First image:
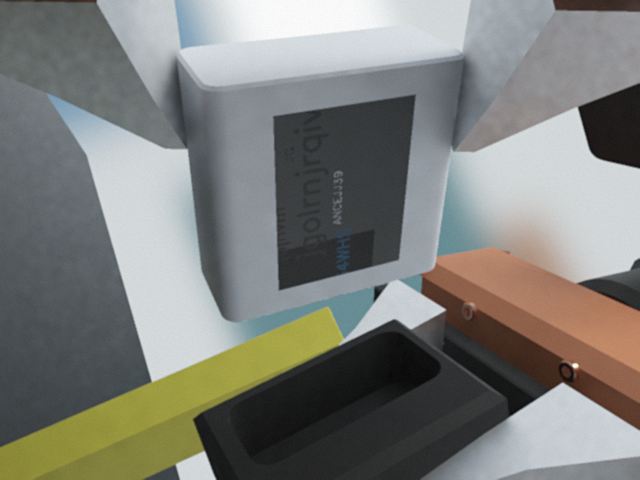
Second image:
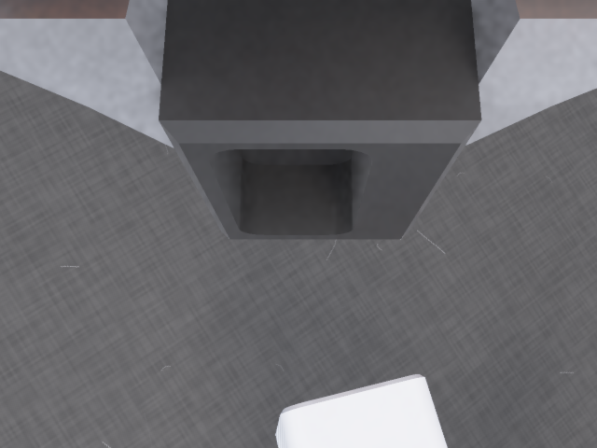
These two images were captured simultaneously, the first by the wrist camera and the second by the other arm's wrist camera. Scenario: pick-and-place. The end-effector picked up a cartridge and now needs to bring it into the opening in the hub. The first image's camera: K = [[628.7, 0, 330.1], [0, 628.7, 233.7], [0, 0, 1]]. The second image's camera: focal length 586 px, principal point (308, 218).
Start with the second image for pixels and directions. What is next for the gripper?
Tilt the cartridge's tail end 14.0° to the left and 6.9° away from the viewer, pivoting on its leading end. Roll it 4.8° anticlockwise, as seen from its tail end. Move the cartridge 6.7 mm to the left. Then guide it straight in.
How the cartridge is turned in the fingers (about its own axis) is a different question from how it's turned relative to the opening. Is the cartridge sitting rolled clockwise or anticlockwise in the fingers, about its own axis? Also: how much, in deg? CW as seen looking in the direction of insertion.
22.8° anticlockwise
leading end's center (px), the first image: (319, 268)
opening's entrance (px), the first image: (334, 390)
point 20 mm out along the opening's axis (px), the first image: (315, 313)
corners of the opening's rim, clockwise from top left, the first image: (221, 410), (393, 326), (450, 369), (259, 472)
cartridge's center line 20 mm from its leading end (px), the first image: (320, 173)
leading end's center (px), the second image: (336, 407)
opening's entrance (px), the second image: (293, 201)
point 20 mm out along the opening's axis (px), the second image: (293, 322)
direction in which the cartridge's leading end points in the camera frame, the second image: [-0.24, -0.89, 0.38]
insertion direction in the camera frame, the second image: [0.00, -0.96, 0.27]
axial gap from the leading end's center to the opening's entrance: 32.9 mm
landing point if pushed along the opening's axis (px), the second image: (334, 200)
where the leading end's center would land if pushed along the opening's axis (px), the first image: (351, 405)
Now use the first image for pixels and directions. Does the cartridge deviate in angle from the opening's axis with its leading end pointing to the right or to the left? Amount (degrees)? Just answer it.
11.2° left
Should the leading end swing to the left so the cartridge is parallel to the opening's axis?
no
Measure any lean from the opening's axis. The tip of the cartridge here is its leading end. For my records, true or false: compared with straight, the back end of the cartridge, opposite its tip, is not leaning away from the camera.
True
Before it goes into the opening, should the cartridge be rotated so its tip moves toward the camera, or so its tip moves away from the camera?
It should be rotated so its tip moves toward the camera.
